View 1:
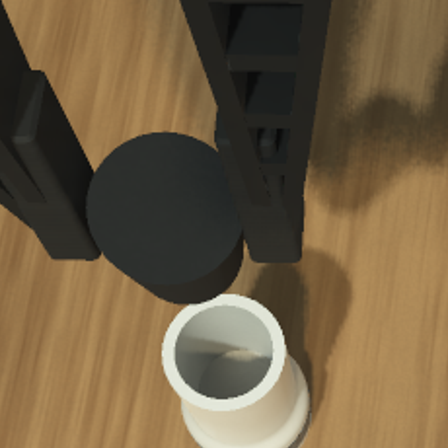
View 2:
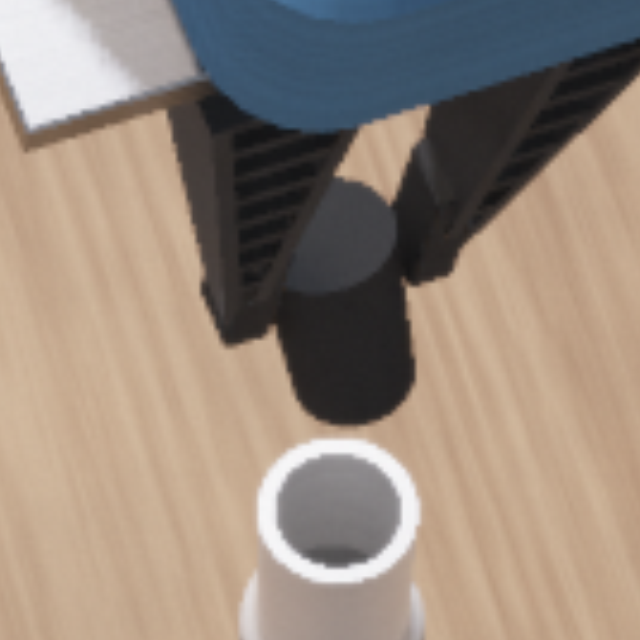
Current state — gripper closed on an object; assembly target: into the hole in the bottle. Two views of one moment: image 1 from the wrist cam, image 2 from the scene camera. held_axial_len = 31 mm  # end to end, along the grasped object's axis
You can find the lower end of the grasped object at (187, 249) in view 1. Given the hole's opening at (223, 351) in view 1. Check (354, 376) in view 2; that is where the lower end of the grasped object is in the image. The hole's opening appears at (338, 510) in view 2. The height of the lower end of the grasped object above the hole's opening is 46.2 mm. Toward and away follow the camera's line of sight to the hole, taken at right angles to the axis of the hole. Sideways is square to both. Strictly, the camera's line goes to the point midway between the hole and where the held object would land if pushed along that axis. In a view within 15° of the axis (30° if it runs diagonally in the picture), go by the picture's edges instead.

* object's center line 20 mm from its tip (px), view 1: (174, 224)
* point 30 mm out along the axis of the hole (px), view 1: (201, 301)
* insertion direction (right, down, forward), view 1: [-0.07, 0.26, 0.96]
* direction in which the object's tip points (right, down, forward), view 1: [-0.15, 0.06, 0.99]
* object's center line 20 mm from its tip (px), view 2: (334, 286)
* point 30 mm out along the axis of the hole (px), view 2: (342, 414)
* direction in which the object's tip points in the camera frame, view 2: [0.11, 0.60, 0.79]
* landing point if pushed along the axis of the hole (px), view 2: (345, 526)
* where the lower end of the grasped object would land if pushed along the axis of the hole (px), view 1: (224, 337)
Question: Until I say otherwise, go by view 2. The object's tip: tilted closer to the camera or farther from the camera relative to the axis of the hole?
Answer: closer
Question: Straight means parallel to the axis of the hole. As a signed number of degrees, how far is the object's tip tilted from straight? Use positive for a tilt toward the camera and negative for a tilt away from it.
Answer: +8°
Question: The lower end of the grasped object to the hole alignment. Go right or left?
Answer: left
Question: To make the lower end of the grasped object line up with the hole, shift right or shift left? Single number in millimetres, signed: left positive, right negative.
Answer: 1
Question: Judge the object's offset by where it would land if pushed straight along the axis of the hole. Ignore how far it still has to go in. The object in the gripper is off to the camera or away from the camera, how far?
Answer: To the camera, 2 mm.
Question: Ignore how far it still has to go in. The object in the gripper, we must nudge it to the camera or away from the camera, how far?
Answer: Away from the camera, 2 mm.
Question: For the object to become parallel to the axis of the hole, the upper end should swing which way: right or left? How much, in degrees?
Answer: 9° right
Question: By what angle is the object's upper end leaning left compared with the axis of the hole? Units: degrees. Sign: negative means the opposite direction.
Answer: 9
